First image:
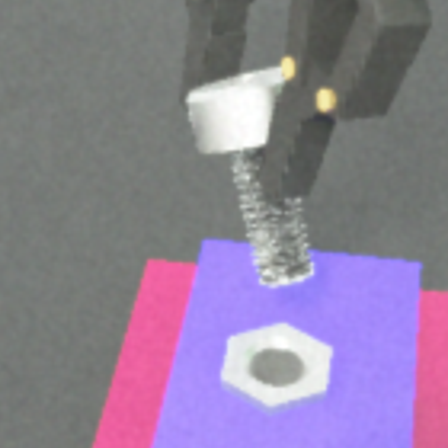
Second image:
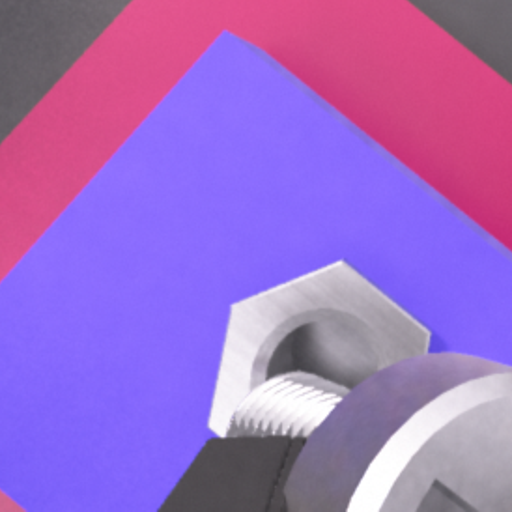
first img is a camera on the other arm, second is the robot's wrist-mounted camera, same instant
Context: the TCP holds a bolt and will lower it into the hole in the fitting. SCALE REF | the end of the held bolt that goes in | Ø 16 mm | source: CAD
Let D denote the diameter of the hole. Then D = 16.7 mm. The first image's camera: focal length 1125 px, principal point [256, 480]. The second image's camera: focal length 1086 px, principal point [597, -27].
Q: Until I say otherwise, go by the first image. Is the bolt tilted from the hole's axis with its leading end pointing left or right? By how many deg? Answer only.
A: 16° right
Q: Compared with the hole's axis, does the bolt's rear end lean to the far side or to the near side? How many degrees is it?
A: 25° to the far side
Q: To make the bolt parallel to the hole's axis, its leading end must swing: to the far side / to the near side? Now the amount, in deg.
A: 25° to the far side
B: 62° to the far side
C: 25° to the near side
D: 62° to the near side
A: A
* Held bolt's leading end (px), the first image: [286, 278]
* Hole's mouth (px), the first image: [277, 361]
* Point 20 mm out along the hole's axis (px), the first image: [281, 309]
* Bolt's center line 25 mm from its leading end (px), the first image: [266, 186]
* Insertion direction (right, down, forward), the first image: [-0.04, 0.64, 0.76]
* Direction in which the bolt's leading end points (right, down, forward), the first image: [0.22, 0.89, 0.41]
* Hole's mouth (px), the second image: [320, 379]
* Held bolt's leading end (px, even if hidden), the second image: [284, 438]
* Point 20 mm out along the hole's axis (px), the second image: [299, 409]
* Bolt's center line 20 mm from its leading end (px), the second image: [351, 476]
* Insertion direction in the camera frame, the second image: [-0.11, 0.16, 0.98]
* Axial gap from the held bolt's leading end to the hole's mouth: 31 mm
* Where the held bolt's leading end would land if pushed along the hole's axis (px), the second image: [319, 386]
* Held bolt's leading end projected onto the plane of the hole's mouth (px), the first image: [280, 361]
